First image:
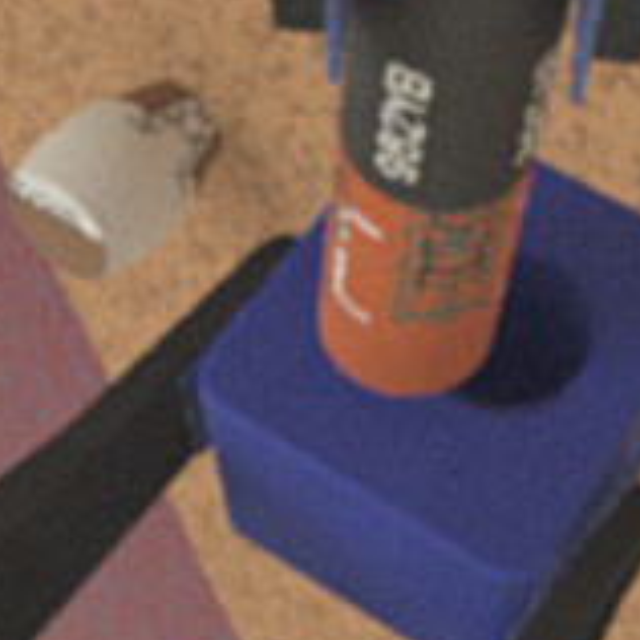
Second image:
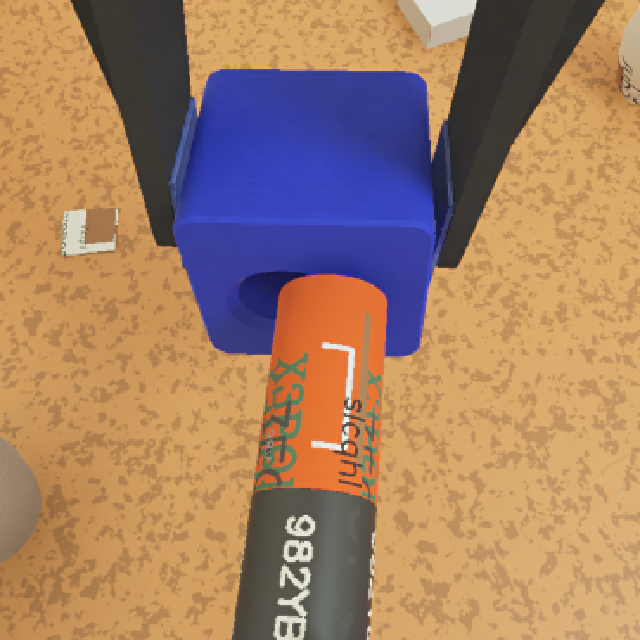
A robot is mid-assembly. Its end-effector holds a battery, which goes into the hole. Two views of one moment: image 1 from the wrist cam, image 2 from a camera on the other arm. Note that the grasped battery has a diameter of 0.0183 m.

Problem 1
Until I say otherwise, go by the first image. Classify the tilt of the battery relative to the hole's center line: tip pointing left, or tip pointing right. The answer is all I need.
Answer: Left
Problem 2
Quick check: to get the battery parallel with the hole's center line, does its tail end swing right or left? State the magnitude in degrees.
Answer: Left, 5°
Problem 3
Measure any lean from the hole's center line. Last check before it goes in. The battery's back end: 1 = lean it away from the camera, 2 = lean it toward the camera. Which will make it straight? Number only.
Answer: 2
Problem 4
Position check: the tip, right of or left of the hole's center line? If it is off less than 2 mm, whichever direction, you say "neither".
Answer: Left
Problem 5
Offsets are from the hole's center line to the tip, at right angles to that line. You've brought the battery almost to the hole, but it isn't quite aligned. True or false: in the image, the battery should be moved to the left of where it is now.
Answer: False
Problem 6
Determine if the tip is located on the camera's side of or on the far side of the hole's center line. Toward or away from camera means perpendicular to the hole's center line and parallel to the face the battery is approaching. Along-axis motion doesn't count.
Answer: Camera's side
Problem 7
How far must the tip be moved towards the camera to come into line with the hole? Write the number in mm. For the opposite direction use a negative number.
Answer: -2
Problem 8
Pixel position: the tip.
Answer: (406, 319)
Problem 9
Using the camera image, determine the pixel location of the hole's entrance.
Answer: (509, 317)
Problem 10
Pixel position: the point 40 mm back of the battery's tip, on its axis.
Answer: (446, 82)
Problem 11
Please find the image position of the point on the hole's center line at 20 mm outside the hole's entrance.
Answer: (519, 220)
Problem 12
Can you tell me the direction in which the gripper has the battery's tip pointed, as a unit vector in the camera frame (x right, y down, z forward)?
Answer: [-0.15, 0.67, 0.73]
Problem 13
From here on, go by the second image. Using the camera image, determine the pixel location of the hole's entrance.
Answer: (288, 305)
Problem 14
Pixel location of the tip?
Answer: (333, 298)
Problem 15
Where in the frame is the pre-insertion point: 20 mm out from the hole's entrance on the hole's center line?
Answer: (278, 410)
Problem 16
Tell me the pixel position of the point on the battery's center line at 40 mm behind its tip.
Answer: (309, 553)
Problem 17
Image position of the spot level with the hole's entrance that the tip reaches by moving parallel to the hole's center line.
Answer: (334, 284)
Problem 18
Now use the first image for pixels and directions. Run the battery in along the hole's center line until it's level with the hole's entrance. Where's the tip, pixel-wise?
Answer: (406, 331)
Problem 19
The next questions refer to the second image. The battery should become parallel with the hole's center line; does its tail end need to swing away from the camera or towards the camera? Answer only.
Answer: Towards
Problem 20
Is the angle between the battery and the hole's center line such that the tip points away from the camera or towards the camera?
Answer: Towards
